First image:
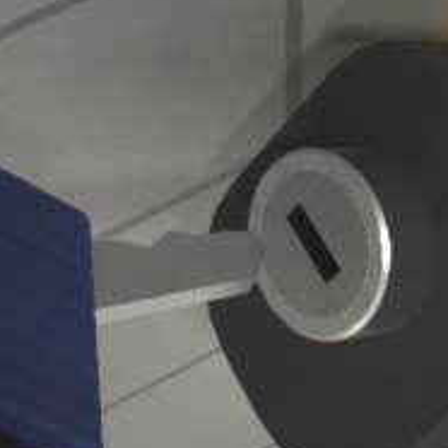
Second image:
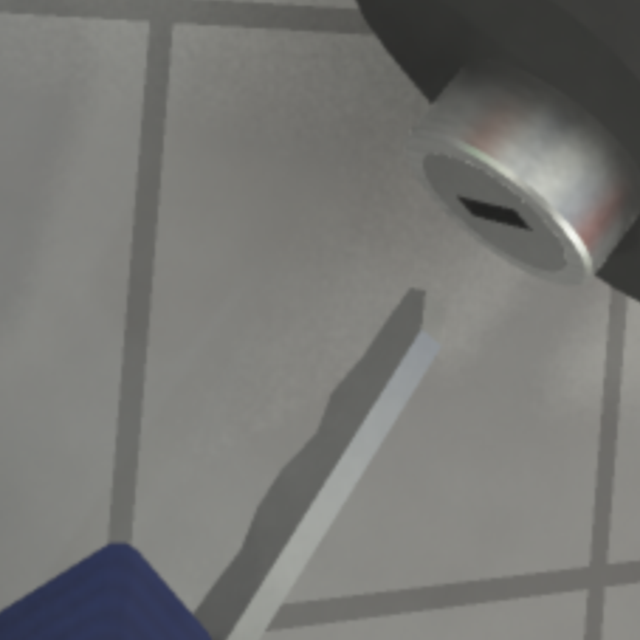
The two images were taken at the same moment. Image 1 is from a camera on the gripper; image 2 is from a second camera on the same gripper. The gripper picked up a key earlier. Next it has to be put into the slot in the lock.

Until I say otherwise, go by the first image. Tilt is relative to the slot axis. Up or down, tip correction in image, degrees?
Down 4°

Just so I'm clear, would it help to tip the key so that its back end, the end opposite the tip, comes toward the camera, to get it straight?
Yes

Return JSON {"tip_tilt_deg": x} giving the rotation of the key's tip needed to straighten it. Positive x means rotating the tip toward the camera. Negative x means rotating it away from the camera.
{"tip_tilt_deg": -4}

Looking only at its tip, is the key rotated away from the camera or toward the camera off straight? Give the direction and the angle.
Toward the camera, 4°

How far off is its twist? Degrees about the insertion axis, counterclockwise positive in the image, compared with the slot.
+6

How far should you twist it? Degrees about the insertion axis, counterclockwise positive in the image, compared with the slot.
-6
